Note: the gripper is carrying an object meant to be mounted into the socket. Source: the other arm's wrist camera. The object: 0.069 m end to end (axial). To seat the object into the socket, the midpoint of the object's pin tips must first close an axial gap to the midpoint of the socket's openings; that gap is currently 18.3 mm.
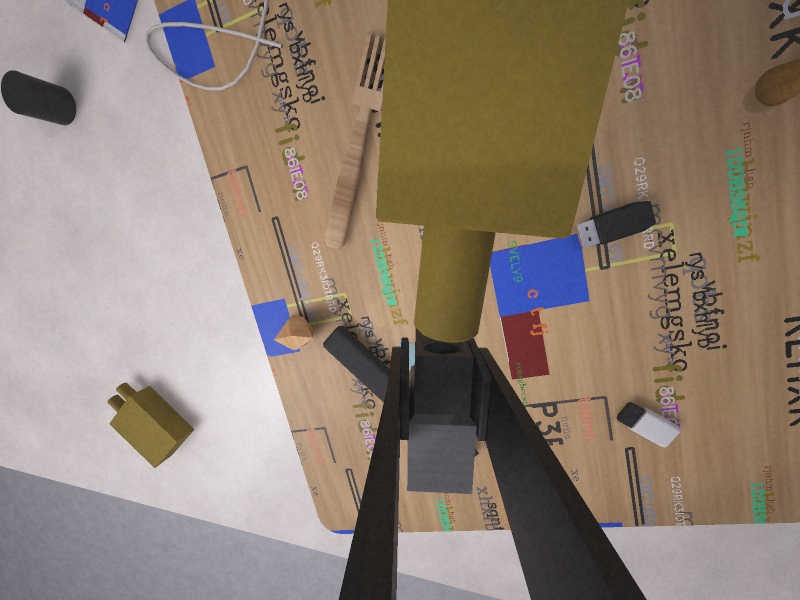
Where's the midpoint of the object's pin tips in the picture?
(443, 308)
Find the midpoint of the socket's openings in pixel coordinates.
(439, 334)
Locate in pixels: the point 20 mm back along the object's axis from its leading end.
(460, 178)
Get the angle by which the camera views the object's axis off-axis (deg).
70
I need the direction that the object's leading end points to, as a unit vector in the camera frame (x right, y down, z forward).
[-0.08, 0.94, 0.33]
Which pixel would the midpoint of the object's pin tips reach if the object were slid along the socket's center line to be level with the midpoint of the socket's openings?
(439, 409)
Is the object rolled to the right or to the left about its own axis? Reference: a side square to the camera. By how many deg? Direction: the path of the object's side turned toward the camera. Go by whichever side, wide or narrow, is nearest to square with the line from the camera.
5° right
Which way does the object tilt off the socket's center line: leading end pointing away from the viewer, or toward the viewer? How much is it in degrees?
5° away
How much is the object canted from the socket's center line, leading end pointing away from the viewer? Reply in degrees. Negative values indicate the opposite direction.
5
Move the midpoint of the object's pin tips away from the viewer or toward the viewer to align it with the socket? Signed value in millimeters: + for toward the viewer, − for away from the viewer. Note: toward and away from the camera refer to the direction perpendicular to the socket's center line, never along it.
-40
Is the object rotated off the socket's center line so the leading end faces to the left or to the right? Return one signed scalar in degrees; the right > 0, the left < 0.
-5
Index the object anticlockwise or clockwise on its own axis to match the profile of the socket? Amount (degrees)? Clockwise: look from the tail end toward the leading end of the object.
2° anticlockwise
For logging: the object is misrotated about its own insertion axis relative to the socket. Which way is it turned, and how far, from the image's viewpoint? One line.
clockwise 2 degrees
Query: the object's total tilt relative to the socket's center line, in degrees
7
